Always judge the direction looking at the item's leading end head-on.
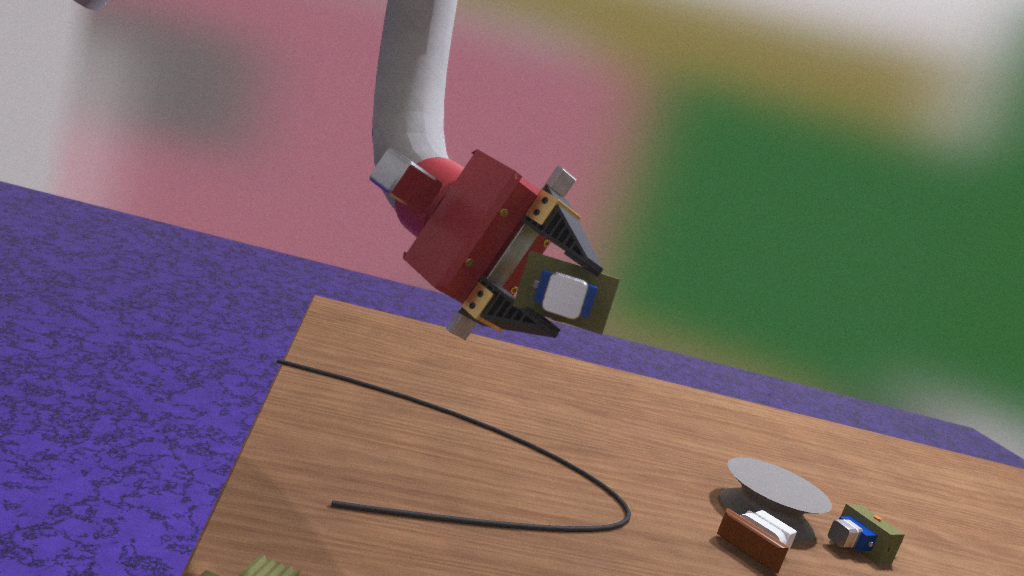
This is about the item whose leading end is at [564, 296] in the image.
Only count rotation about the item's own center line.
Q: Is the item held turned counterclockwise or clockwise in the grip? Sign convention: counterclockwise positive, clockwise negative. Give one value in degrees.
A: 17

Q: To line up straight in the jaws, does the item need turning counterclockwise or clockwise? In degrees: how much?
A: Clockwise, 17 degrees
